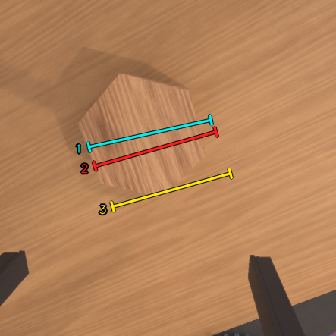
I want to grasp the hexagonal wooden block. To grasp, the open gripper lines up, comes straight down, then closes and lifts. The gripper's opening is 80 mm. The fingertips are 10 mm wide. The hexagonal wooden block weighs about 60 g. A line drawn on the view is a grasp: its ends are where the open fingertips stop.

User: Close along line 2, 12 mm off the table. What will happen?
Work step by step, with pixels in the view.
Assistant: Open fingertips: [94, 166] and [215, 131]
Way in: clear.
The fingers overlap it by 17 mm from their tips.
Width at the pads: 62 mm
Once gripped, the pads press on it head-on.
Weight: about 60 g
Center of mass: [146, 134], 10 mm horizontally from the middle of where it's gripped
The pads can hold that.
Answer: It's held firmly, and lifts cleanly.
